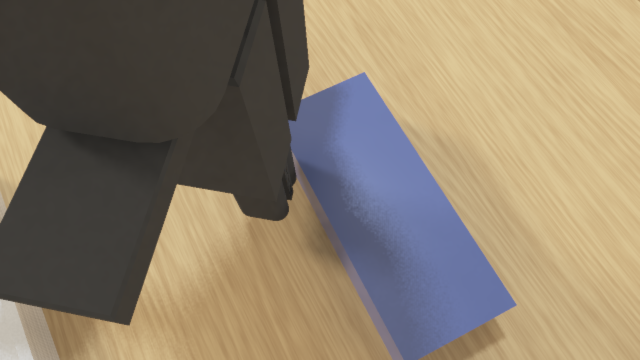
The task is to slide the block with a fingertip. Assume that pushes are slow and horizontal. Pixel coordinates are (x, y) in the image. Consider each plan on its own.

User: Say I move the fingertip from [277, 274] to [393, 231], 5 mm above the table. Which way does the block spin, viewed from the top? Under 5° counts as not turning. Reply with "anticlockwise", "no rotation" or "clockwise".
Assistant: anticlockwise

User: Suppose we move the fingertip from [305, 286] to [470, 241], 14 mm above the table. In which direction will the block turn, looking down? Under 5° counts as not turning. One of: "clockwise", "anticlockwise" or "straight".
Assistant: anticlockwise

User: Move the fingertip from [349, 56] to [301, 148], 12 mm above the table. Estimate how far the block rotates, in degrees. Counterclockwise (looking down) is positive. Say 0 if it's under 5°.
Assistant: 21

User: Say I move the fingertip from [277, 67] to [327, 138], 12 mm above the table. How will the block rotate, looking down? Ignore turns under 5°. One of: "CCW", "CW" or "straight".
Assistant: straight
